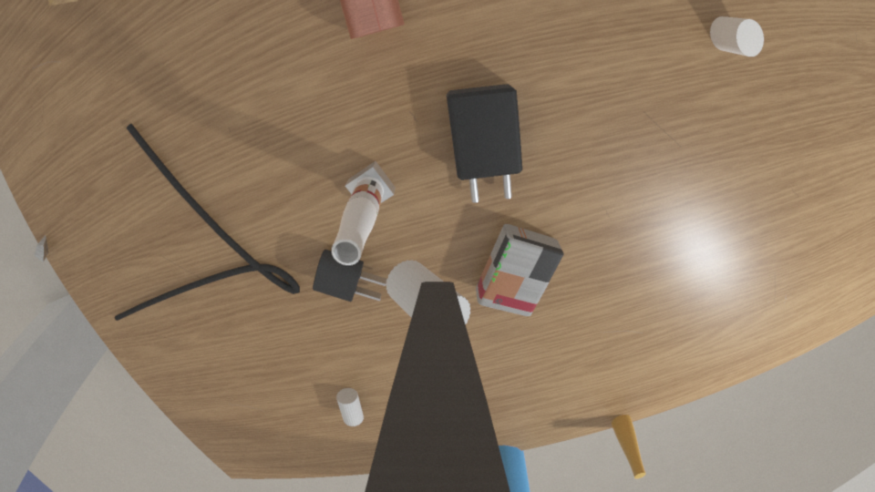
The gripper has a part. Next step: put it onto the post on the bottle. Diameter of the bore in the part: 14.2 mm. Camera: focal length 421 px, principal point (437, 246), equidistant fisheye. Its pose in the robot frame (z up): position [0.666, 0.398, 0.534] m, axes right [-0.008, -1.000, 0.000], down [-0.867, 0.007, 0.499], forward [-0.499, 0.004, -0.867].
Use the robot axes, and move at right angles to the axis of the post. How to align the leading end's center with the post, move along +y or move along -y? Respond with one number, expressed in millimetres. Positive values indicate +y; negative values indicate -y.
25.8

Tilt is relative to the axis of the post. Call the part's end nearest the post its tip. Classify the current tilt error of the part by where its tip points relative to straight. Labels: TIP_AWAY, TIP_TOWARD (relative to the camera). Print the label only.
TIP_AWAY

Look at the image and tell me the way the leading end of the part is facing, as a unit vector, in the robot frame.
[-0.06, 0.54, -0.84]

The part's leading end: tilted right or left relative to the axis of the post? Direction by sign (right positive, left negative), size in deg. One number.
-30.4

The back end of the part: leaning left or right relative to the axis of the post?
Right

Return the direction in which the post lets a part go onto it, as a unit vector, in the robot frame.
[0.00, 0.00, -1.00]

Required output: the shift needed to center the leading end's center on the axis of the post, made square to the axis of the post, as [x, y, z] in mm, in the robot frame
[6.2, 25.8, 0.0]

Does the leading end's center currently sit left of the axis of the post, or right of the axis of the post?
Right

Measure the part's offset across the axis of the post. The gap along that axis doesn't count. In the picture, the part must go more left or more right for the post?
More left
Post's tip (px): (346, 252)
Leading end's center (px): (406, 280)
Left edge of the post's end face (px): (331, 249)
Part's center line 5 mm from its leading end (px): (412, 286)
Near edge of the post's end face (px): (348, 239)
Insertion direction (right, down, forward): [0.00, -0.50, 0.87]
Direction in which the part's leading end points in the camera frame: [-0.54, -0.37, 0.76]
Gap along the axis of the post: 11.7 mm
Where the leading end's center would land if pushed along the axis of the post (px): (407, 264)
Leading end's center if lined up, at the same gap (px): (340, 267)
